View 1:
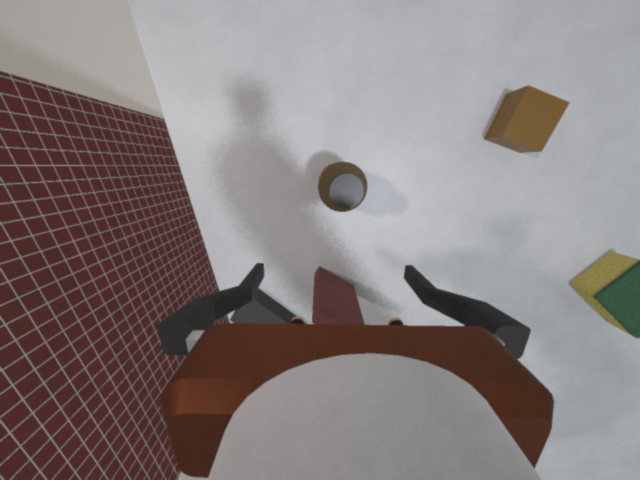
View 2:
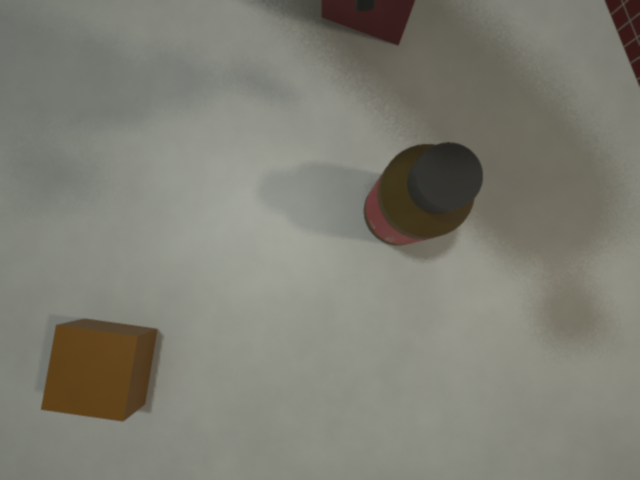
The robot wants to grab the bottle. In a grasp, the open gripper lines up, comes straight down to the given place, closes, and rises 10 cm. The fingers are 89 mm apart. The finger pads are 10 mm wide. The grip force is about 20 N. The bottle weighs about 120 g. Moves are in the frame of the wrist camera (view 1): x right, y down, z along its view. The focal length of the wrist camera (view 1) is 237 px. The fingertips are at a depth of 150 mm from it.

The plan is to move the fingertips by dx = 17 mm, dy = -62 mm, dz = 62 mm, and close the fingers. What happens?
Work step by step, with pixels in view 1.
Open fingertips: [299, 192] and [398, 193]
Their height above the table: 92 mm
Way in: clear.
The fingers overlap it by 20 mm from their tips.
Width at the pads: 30 mm
Once gripped, the pads press on it about 20° from head-on.
Weight: about 120 g
Center of mass: [340, 185], 3 mm horizontally from the middle of where it's gripped
The pads can hold that.
Answer: It's held firmly, and lifts cleanly.

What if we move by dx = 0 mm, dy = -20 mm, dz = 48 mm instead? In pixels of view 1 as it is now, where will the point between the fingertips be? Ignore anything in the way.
[330, 240]

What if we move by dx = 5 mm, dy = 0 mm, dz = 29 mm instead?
[338, 266]
